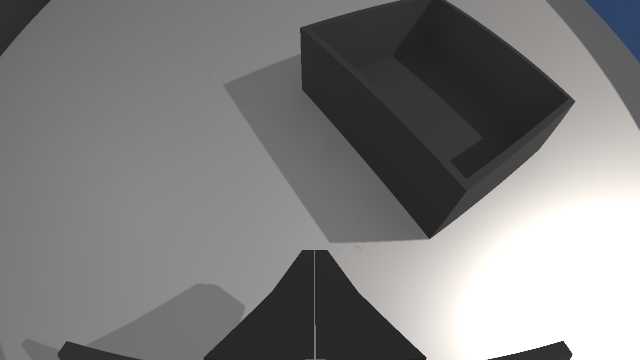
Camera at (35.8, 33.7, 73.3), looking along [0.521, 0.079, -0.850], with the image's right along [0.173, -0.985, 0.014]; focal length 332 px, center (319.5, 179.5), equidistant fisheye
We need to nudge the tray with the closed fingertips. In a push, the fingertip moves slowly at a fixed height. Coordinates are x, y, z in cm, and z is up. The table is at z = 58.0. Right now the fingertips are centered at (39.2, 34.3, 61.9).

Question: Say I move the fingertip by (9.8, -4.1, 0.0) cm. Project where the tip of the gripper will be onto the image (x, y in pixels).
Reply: (427, 95)

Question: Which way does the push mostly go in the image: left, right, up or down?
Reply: up

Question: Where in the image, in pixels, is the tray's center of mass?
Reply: (434, 97)

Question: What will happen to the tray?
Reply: It slides along with almost no turn.

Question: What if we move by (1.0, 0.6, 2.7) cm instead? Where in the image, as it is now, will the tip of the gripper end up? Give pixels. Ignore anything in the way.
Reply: (301, 206)

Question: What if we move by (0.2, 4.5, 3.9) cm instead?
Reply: (158, 187)

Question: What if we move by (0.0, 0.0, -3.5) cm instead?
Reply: (314, 290)

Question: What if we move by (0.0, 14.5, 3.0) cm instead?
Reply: (0, 165)

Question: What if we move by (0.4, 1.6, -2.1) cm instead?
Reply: (279, 267)

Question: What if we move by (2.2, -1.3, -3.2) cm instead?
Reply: (351, 247)

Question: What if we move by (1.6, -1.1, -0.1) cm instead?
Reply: (350, 233)
